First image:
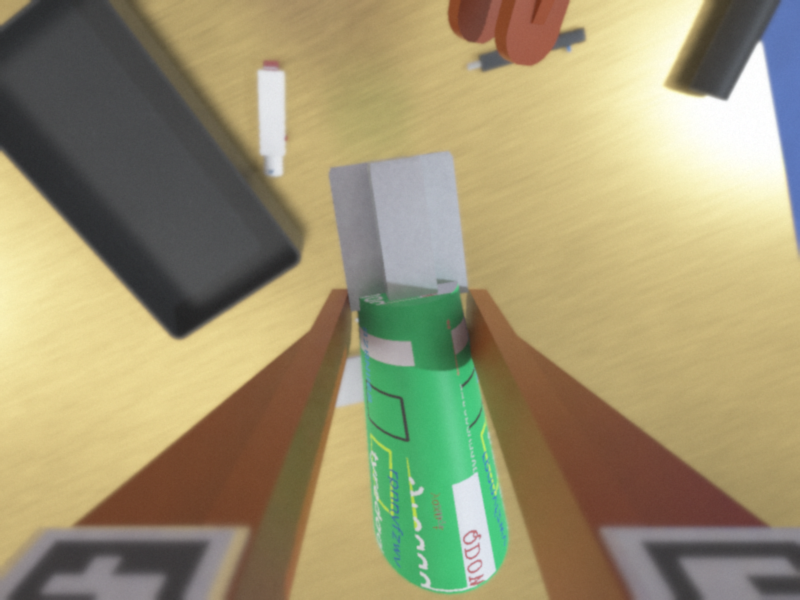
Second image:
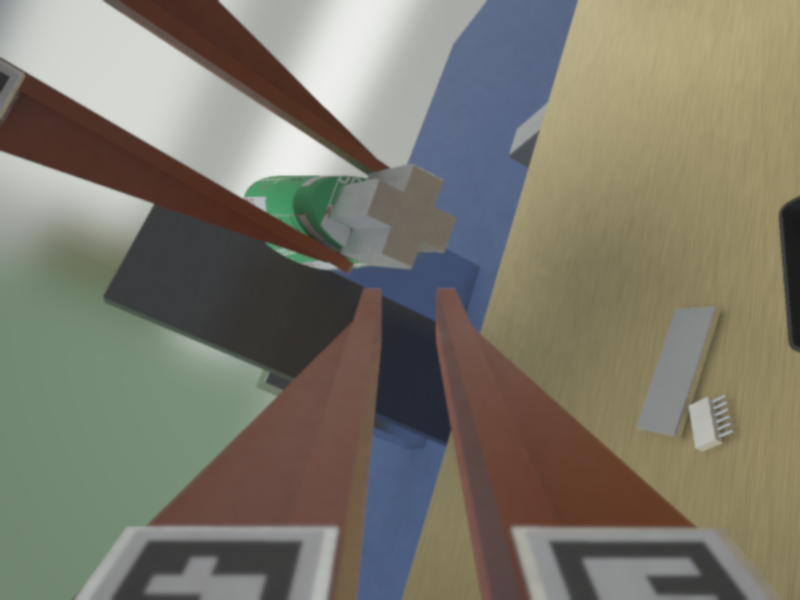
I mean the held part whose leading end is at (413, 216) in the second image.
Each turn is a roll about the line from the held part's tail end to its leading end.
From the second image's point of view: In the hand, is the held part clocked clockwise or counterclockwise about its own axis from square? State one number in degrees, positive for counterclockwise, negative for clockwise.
7
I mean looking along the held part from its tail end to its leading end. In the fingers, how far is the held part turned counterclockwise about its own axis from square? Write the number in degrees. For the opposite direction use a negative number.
-7
